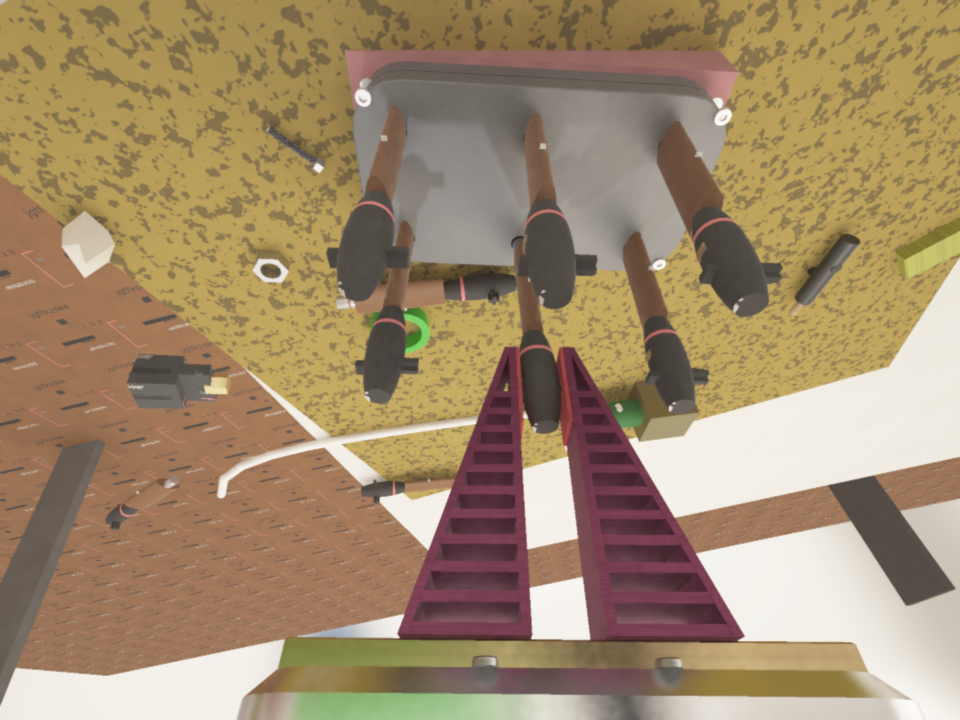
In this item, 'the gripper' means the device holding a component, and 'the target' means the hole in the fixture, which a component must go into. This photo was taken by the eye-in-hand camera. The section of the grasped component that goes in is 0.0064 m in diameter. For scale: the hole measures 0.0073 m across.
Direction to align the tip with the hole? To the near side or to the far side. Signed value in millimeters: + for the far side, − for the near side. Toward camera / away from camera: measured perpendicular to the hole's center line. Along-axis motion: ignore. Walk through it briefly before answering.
Tip at [520, 244], hole at [519, 243]
Gap along the axis ≈ 0.3 mm
Pushed straight in, it lands at [520, 243]
Its miss has a component of 0.6 px to the far side
Scale that way ≈ 2.0 px/mm
Offset = 0.6 / 2.0 = 0.3 mm
Answer: -0.3
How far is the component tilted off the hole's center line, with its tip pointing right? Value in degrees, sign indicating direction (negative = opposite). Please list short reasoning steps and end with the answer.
Tip at [520, 244]
50 mm back along its center line: [532, 334]
If it were straight, that would be at [527, 333]
The difference has a component of 5.7 px right
At about 2.93 px/mm, that's 5.7 / 2.93 = 1.9 mm
Its rear end leans asin(1.9 / 50) = 2° that way, so its tip points left
Answer: -2
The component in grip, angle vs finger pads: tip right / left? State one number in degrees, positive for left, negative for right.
2
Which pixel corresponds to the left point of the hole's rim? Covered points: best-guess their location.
[510, 244]
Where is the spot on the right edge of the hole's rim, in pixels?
[528, 242]
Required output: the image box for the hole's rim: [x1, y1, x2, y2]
[510, 235, 528, 250]
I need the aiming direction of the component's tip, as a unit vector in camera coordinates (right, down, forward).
[-0.03, -0.78, 0.63]
